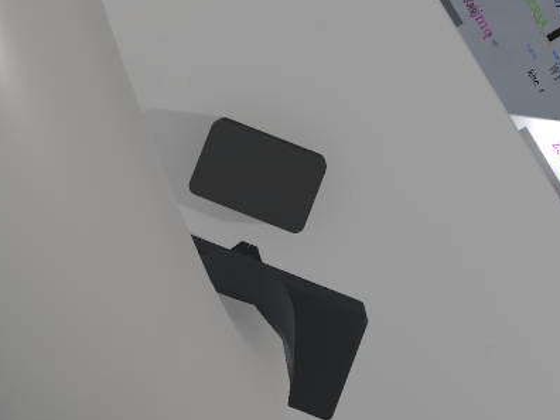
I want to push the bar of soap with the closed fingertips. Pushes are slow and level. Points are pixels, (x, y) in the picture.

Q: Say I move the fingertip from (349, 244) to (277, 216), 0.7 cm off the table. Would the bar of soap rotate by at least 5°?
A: Yes
